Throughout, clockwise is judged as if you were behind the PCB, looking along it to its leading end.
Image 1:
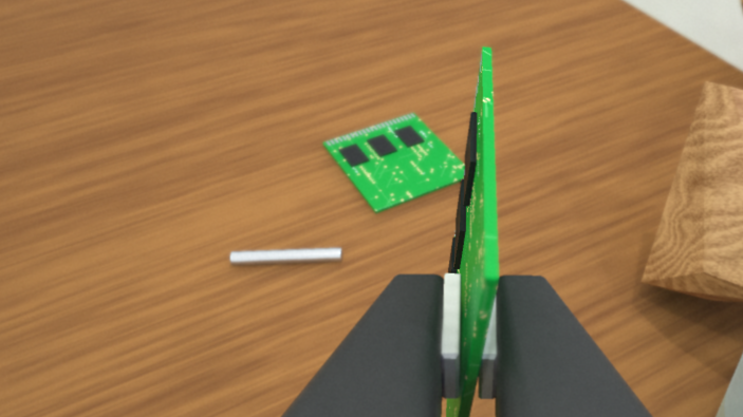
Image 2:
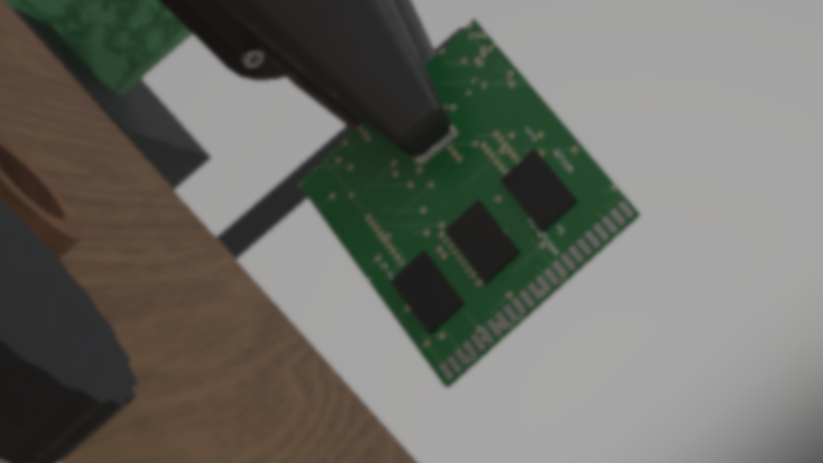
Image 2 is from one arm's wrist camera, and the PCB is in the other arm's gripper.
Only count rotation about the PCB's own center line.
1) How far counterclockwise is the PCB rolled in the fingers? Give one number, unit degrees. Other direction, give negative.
-7

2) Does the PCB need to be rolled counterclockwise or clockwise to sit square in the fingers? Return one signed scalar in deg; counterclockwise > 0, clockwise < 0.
7

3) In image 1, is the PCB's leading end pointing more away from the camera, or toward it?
Away
